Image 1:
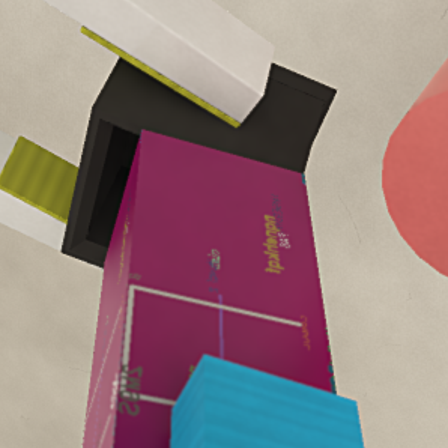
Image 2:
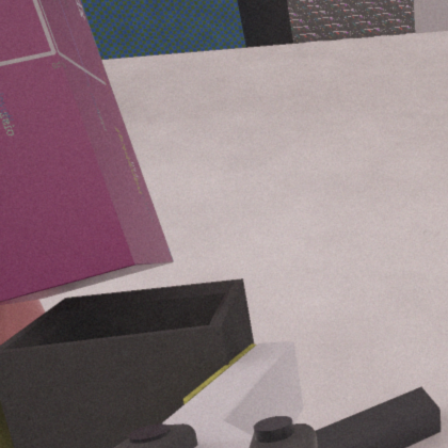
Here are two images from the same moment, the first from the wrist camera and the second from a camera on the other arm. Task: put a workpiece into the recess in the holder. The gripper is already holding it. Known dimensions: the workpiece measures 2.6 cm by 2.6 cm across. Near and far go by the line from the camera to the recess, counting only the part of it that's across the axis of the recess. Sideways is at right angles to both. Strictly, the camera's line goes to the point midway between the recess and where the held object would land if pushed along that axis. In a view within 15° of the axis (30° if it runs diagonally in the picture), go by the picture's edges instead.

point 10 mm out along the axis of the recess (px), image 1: (156, 263)
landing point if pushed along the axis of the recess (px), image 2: (91, 309)
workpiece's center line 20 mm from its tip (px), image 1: (201, 297)
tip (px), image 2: (85, 283)
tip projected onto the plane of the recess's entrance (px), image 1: (209, 197)
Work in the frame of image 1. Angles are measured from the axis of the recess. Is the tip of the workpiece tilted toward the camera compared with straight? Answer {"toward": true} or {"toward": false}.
{"toward": false}
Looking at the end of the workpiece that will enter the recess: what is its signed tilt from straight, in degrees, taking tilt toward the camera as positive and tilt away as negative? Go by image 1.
-11°
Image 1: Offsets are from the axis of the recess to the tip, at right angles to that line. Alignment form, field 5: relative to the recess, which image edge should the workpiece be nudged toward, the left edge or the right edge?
Left edge
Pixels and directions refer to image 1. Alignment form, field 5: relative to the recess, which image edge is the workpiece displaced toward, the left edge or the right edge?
Right edge
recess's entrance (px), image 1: (172, 223)
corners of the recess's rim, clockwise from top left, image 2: (21, 344), (78, 299), (223, 284), (202, 322)
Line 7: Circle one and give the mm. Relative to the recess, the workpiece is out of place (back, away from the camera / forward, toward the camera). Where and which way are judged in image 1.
Forward, toward the camera, 9 mm
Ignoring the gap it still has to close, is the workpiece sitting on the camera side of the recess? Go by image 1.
Yes
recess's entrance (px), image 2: (135, 310)
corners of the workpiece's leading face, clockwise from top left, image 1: (142, 128), (304, 173), (252, 295), (104, 261)
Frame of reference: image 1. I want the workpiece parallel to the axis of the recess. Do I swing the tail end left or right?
left
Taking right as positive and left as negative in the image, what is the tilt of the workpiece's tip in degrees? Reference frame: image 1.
-11°
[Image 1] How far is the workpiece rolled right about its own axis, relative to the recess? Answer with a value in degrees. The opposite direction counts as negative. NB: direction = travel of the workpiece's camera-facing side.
0
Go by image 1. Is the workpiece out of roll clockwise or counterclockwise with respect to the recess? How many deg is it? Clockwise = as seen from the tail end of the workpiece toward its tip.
0°
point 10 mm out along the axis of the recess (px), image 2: (124, 258)
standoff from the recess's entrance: 5 mm
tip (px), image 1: (201, 218)
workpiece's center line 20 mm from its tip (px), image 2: (46, 180)
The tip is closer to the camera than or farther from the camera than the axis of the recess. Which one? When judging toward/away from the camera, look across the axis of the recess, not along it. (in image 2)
farther
